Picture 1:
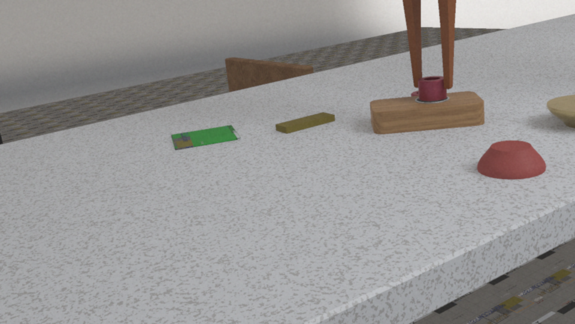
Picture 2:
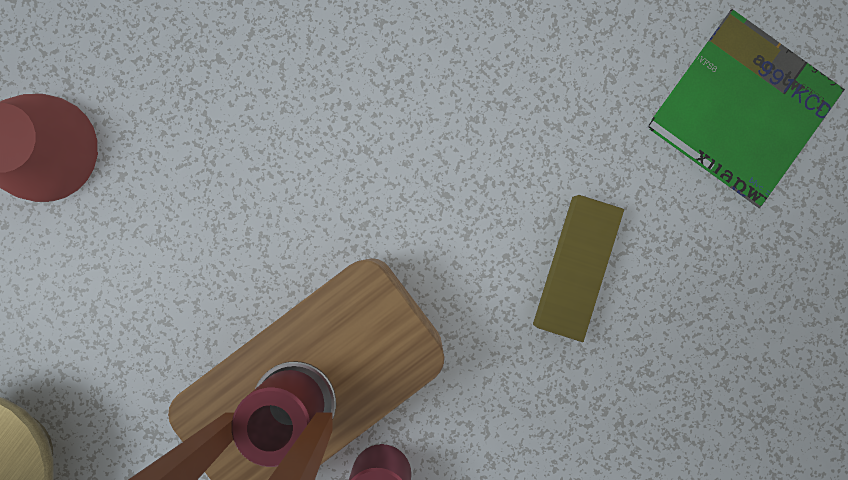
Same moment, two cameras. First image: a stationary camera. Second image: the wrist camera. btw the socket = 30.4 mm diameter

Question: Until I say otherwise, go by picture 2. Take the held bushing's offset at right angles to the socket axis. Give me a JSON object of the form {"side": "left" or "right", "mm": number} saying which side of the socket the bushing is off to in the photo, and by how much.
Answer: {"side": "left", "mm": 1.1}

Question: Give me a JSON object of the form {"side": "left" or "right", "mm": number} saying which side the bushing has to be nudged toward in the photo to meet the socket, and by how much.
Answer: {"side": "right", "mm": 1.1}
